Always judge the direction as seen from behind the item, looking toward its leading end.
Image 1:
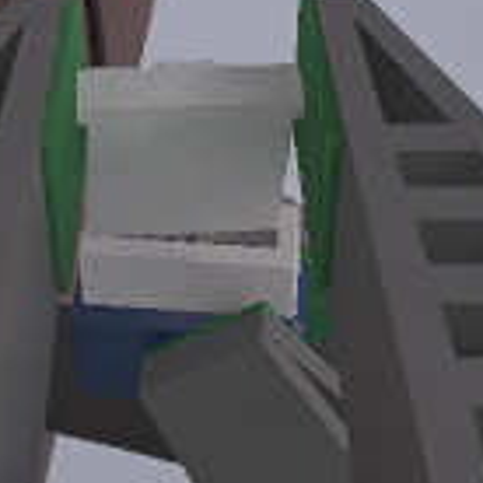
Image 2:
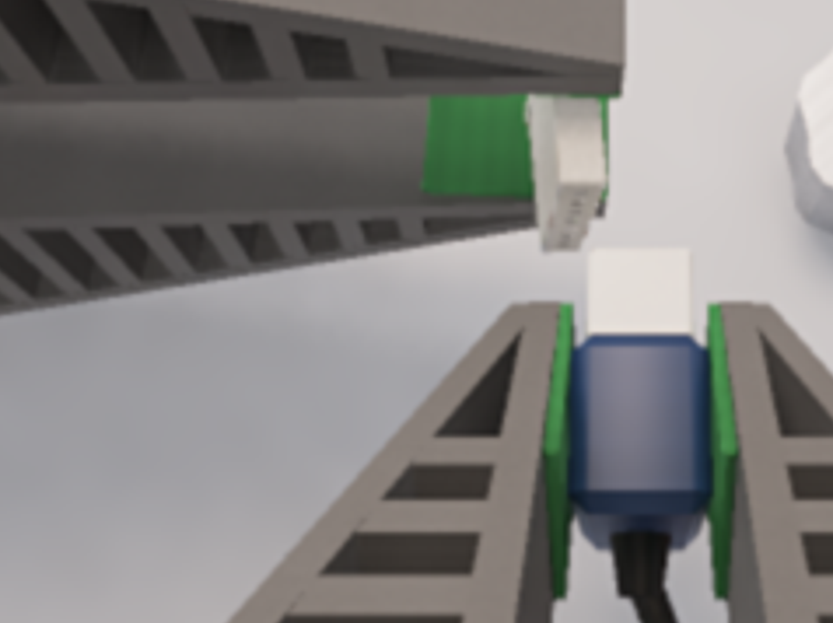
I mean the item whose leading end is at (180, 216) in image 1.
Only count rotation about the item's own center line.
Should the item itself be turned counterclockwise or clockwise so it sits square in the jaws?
clockwise
